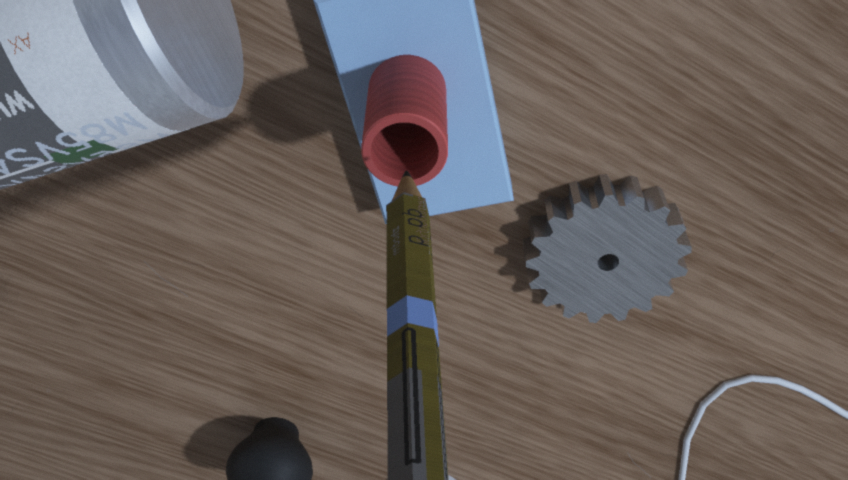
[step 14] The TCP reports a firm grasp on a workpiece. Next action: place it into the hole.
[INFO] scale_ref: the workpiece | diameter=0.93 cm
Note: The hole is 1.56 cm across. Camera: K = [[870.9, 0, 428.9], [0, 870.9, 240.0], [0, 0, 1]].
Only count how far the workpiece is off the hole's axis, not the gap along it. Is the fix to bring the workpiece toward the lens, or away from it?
Away from the lens, 2 mm.
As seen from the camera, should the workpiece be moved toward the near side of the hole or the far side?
far
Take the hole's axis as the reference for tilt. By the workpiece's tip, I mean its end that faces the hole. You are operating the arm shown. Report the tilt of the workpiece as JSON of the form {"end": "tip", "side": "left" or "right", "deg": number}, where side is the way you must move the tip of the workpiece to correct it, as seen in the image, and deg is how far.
{"end": "tip", "side": "right", "deg": 2}
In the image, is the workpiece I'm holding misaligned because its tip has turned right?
No
